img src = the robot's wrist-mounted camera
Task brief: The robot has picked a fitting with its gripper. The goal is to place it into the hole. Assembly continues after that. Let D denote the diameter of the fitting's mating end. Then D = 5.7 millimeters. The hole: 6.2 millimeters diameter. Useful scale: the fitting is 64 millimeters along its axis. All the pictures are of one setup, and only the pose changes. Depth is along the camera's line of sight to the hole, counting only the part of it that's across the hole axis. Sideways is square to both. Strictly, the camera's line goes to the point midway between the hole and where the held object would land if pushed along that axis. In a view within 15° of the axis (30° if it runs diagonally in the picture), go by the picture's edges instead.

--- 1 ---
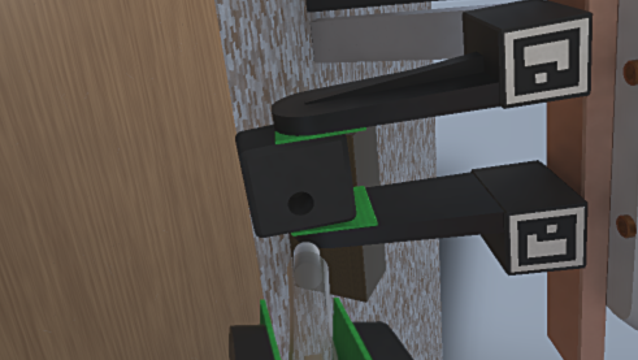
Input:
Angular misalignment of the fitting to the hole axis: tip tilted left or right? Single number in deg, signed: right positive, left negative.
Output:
6
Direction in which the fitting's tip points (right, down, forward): [0.19, -0.18, 0.97]

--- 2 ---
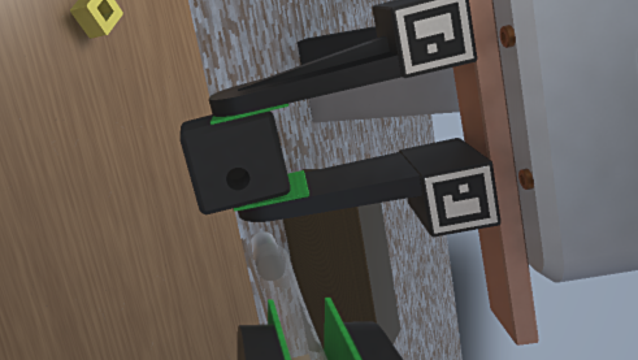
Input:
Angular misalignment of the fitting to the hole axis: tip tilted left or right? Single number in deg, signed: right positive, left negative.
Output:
0
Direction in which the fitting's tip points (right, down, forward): [0.01, -0.24, 0.97]

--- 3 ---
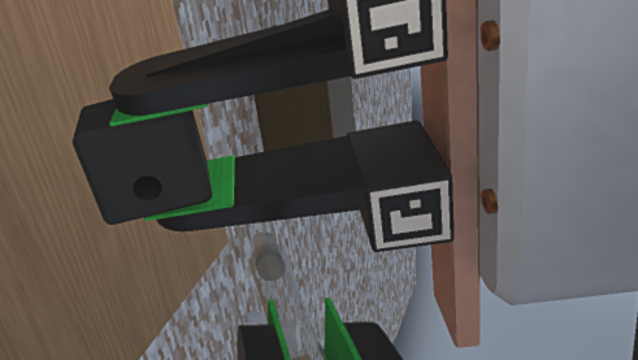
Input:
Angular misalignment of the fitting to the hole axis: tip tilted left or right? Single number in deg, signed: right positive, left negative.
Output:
1
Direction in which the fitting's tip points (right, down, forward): [0.01, -0.24, 0.97]

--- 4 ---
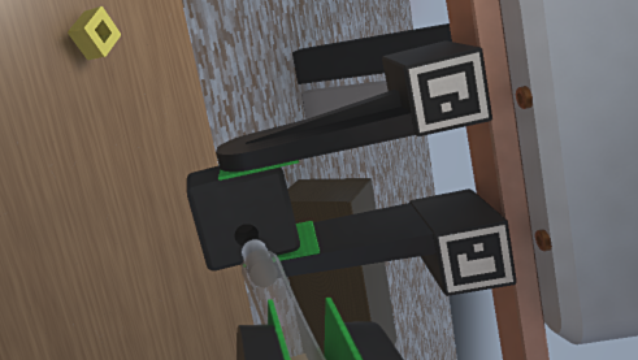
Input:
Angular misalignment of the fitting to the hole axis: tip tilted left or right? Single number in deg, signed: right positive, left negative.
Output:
-2
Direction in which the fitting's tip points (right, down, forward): [-0.02, -0.19, 0.98]

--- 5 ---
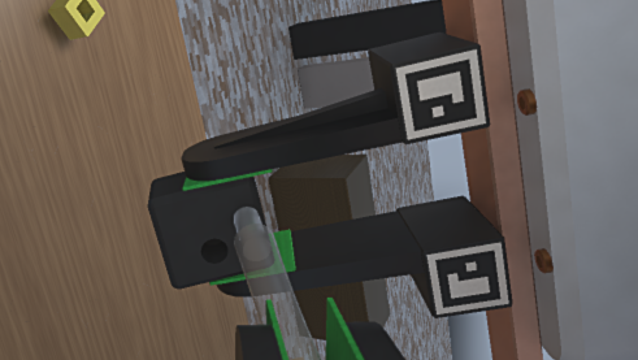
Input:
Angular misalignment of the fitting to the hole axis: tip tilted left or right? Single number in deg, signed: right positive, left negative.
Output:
-2
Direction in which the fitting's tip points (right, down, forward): [-0.06, -0.38, 0.92]

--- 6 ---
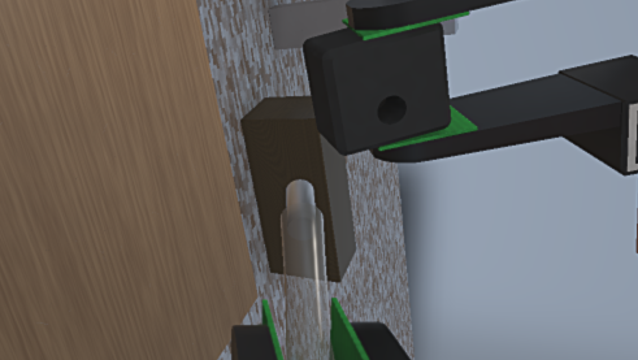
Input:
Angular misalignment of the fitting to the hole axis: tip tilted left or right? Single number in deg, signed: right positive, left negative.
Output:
12
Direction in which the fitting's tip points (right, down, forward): [0.14, -0.53, 0.83]

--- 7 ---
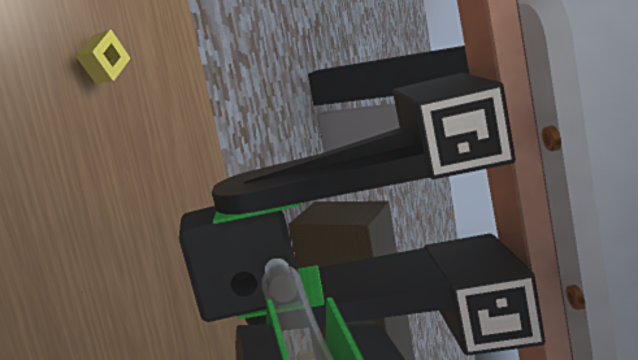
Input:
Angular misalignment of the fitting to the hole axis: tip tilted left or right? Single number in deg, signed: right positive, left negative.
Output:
1
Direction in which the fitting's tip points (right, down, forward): [0.07, -0.08, 0.99]

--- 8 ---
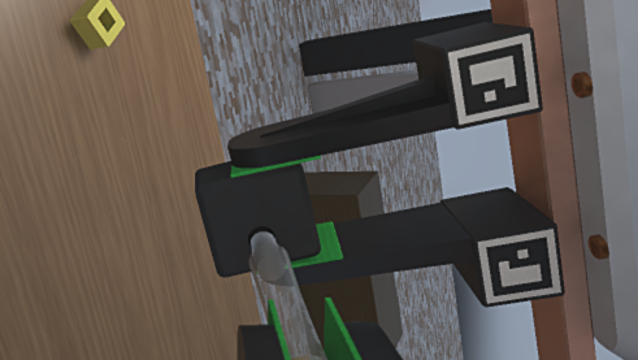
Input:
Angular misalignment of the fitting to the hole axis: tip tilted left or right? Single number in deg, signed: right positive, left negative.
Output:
0
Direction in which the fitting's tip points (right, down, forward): [0.01, -0.24, 0.97]
